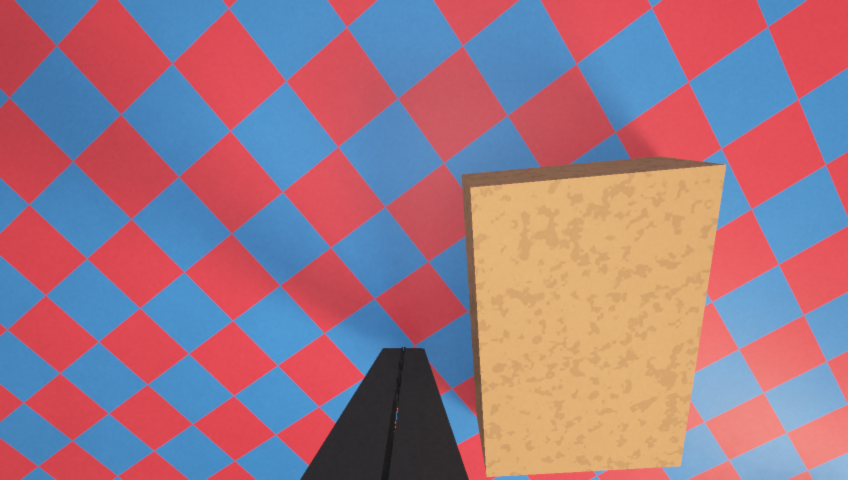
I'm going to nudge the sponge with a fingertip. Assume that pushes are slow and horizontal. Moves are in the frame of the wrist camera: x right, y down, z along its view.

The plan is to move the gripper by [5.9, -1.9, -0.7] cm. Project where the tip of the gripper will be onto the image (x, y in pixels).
[563, 306]

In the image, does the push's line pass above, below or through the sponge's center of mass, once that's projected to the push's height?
Through it

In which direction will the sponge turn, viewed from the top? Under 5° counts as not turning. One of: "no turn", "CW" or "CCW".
no turn

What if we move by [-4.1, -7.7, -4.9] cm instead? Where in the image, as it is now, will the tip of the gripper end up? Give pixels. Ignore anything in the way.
[227, 102]

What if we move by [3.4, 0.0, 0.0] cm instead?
[493, 352]
